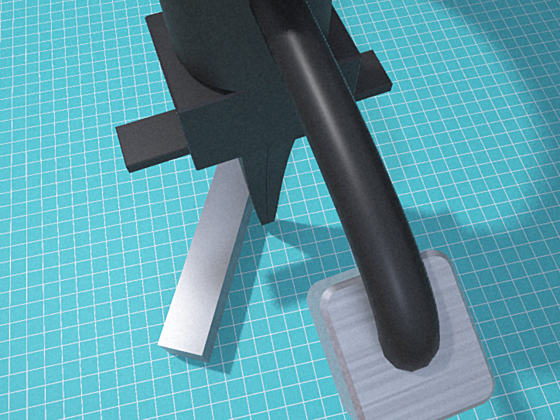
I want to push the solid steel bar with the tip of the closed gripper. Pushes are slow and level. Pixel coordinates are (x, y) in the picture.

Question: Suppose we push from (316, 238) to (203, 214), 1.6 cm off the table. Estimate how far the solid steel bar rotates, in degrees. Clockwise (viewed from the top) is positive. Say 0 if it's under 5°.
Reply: -28
